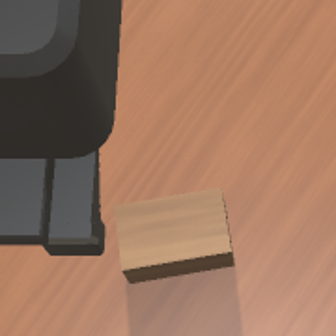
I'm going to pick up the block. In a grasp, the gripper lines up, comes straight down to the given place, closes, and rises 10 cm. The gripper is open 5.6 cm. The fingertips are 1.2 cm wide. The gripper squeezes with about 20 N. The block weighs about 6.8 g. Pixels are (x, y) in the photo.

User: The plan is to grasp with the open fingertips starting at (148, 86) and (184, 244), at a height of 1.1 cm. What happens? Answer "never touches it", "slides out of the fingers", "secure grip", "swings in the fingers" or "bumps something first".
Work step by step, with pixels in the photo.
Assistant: Way in: a finger hits the block at (164, 263).
Answer: bumps something first
